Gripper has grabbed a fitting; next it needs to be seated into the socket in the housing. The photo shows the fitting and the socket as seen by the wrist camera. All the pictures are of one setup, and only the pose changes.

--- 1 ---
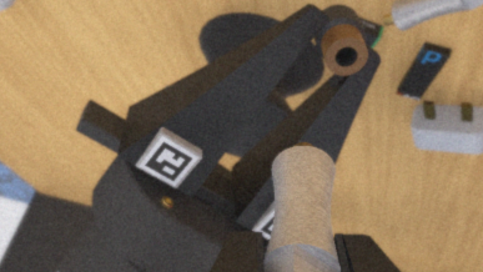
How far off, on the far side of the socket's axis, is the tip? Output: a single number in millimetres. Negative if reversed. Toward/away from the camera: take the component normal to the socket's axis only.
7.3

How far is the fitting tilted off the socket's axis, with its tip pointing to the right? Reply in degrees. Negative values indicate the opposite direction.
6
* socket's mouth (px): [346, 57]

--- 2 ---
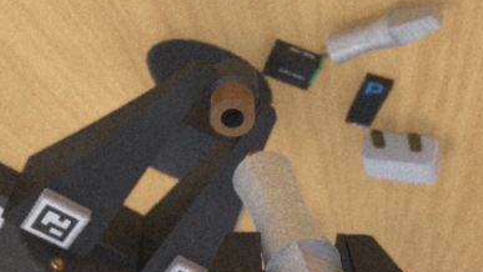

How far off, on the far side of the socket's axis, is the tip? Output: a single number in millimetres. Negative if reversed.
6.6

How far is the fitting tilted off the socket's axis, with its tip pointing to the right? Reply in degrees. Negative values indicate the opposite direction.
-12
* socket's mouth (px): [232, 118]

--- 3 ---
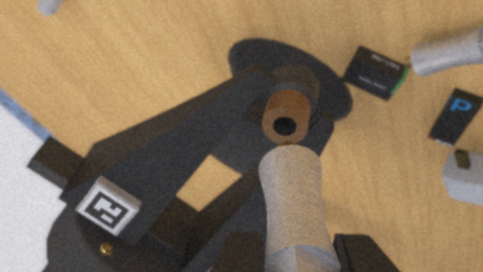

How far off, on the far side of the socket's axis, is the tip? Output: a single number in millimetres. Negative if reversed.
2.3

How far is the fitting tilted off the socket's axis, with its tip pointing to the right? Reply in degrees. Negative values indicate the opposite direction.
-10
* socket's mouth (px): [284, 126]

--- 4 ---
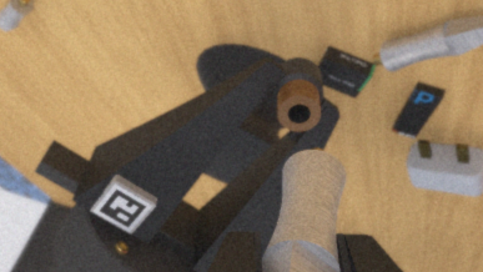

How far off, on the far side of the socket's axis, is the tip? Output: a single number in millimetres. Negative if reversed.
2.9

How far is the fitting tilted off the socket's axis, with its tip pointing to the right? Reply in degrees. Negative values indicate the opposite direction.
8
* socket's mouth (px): [299, 114]

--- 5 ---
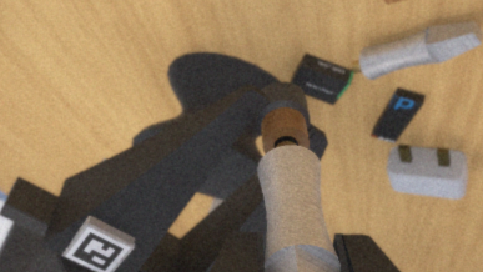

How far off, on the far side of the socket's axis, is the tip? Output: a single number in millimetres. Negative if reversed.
0.0

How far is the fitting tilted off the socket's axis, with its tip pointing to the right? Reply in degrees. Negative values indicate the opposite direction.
0
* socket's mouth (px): [285, 145]

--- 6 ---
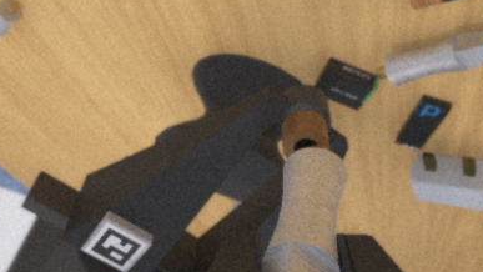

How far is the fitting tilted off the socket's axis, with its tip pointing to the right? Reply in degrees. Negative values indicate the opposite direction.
9
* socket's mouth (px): [305, 148]

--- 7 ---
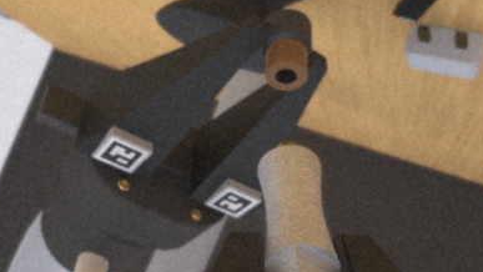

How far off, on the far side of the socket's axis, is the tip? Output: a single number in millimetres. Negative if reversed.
-1.4

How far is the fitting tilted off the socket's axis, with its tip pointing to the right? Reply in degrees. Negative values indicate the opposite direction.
-5
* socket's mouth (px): [286, 76]
